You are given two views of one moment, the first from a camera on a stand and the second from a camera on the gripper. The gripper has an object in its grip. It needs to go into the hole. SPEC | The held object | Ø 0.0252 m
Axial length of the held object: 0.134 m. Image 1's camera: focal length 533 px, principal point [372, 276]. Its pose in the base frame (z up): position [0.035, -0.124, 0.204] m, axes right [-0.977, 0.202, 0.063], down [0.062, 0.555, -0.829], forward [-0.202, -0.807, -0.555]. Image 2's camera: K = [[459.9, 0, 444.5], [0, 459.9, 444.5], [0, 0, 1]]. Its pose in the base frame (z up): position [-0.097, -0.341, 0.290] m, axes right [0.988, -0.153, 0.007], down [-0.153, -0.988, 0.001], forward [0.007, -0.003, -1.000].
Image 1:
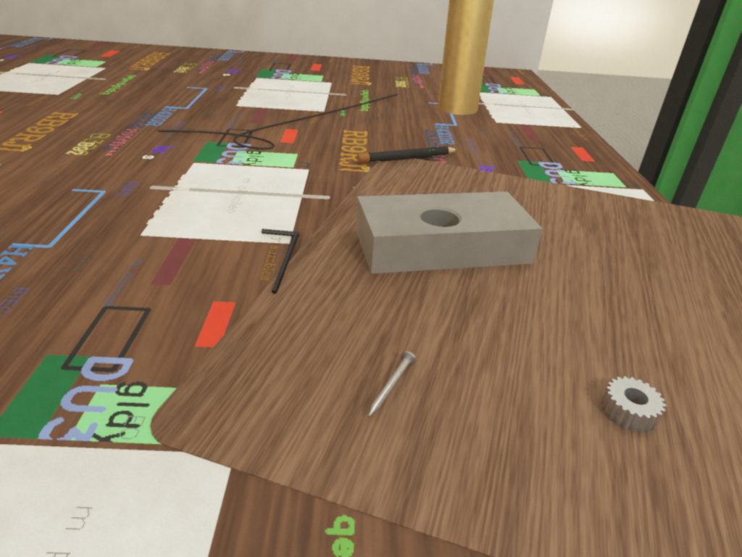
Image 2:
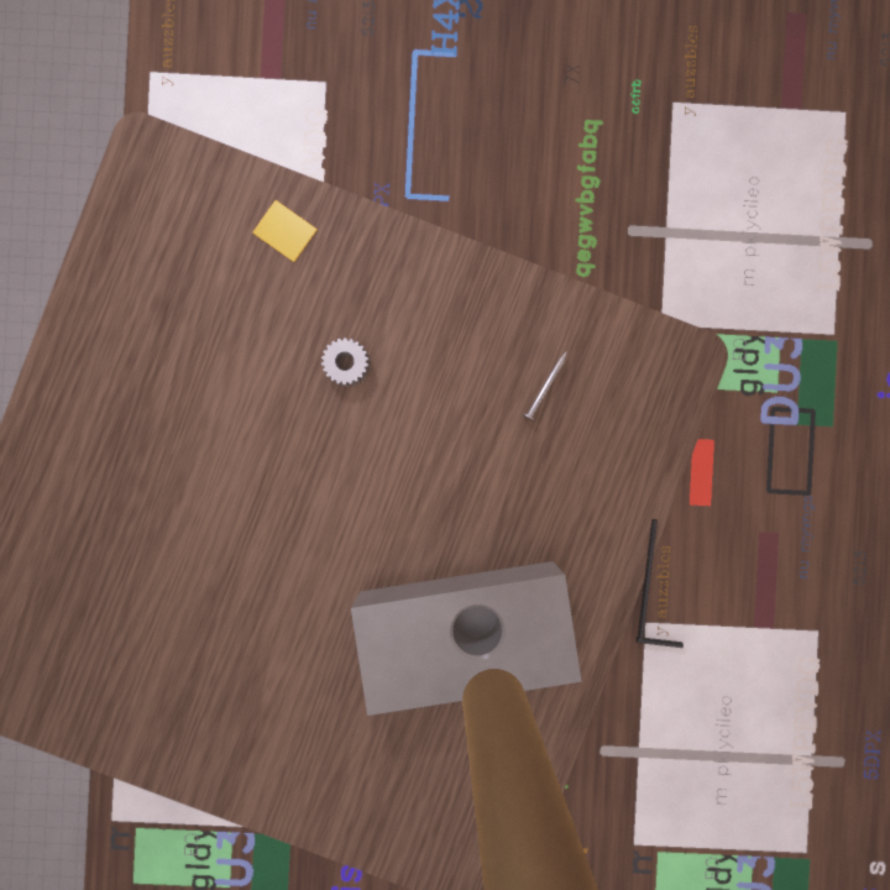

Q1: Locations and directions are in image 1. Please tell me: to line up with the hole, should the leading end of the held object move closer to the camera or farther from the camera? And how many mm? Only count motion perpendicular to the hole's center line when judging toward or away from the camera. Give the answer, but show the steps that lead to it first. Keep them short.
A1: Image 1: tip at [457, 108], hole at [440, 216]
Image 2: tip at [494, 700], hole at [477, 632]
Let g be the gap along the axis, d the offset away from image 1's camera, and s the offset to the right in image 1
s ≈ 0.9 mm
In image 1 it looks 68.3 mm out along the axis: 0.89 g + 0.45 d = 68.3
In image 2 it looks 25.6 mm out along the axis: 0.38 g + 0.85 d - 0.37 s = 25.6
Solving: g = 79.2 mm, d = -4.9 mm
Answer: farther, 4.9 mm
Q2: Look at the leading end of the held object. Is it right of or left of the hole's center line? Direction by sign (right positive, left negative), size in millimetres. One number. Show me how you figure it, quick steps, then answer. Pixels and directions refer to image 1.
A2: Tip at [457, 108], hole at [440, 216]
Gap along the axis ≈ 79.0 mm
Pushed straight in, it lands at [440, 219]
Its miss has a component of 1.3 px right
Scale that way ≈ 1.4 px/mm
Offset = 1.3 / 1.4 = 0.9 mm
Answer: 0.9
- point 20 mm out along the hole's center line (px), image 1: [443, 190]
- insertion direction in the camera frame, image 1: [-0.06, 0.83, 0.56]
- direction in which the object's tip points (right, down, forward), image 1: [-0.04, 0.83, 0.55]
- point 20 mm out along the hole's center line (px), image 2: [480, 647]
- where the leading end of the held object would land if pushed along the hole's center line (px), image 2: [478, 622]
